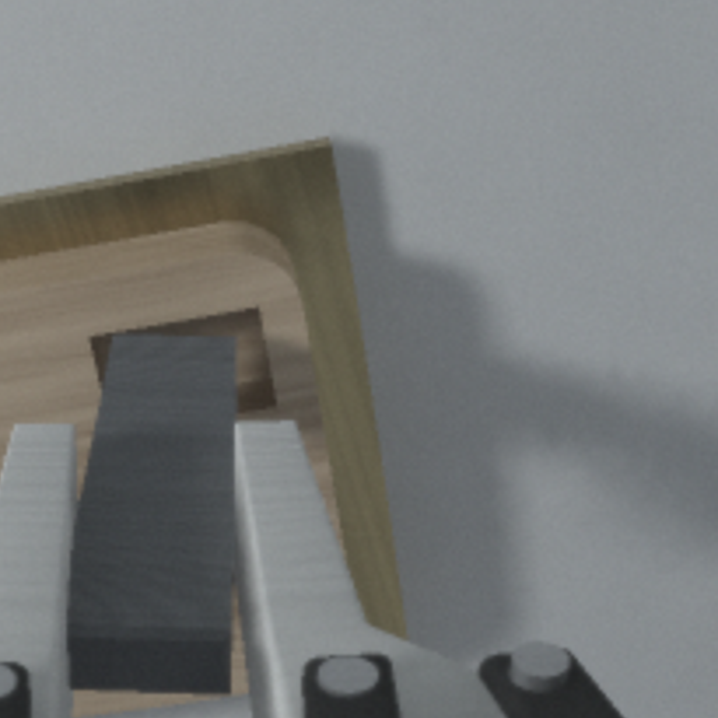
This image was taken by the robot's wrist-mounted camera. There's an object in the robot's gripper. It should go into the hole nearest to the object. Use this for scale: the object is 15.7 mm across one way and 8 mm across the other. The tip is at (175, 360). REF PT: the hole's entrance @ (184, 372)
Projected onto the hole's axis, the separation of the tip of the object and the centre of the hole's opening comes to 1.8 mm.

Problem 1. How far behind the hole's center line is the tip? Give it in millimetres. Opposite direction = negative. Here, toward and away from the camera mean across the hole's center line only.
-2.6
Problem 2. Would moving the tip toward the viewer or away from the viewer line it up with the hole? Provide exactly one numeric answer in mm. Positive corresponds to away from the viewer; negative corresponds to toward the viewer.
2.6
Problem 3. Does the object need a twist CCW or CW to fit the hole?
It needs an 11° twist CCW.
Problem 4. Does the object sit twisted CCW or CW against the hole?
It sits twisted 11° CW.
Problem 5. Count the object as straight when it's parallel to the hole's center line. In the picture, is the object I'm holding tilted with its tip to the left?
No
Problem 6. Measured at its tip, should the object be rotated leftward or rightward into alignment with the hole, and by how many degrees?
Leftward, 3°
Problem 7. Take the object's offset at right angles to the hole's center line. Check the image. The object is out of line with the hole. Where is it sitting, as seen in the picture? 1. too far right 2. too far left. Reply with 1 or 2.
2
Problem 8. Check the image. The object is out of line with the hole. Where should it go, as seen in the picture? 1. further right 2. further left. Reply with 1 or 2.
1
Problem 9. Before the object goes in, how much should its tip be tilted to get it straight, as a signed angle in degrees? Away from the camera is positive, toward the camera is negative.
+4°
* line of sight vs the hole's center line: 24 degrees
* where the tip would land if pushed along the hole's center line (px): (175, 354)
